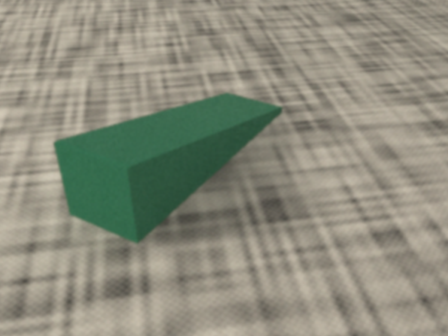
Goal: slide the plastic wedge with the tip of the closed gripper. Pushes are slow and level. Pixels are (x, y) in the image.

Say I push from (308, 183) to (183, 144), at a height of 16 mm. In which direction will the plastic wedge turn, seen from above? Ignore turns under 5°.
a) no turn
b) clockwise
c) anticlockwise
a
